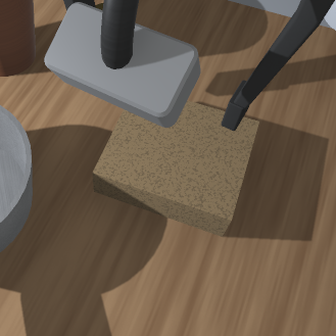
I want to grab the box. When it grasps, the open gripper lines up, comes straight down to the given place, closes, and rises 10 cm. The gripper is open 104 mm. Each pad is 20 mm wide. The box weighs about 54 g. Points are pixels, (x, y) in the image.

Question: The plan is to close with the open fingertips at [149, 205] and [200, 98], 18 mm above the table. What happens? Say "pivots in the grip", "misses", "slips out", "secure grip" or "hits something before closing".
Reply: secure grip
